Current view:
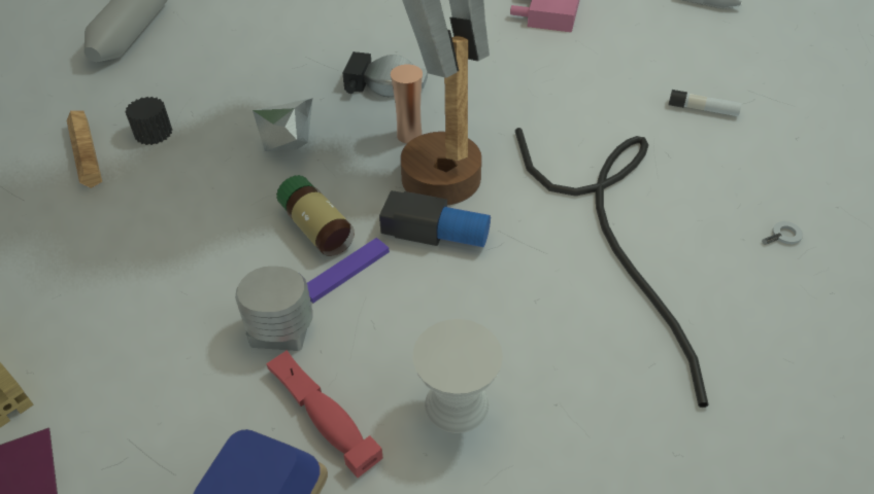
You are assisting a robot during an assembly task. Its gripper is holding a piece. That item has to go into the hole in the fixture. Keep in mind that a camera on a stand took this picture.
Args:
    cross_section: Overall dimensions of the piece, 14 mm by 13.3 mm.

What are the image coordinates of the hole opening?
(445, 163)
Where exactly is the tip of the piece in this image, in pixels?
(456, 157)
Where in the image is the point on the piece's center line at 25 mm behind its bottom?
(456, 118)
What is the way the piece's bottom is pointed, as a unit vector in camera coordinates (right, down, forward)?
[0.02, 0.89, 0.45]
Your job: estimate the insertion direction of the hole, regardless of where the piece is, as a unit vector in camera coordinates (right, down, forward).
[0.01, 0.68, 0.73]
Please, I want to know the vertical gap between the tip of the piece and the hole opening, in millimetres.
11.1
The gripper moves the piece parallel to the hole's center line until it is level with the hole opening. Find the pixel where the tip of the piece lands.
(456, 170)
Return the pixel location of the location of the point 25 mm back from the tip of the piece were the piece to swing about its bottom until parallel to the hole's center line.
(456, 125)
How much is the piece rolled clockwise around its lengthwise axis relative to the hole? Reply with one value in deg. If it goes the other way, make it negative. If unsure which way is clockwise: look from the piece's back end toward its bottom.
0.0
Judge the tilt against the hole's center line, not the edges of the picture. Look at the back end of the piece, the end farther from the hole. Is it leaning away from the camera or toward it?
Away
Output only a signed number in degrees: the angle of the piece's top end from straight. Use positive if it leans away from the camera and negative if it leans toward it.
20.6
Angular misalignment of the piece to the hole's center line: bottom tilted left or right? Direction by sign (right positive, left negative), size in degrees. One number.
0.8
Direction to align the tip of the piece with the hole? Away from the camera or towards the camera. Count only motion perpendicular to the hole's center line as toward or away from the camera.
away
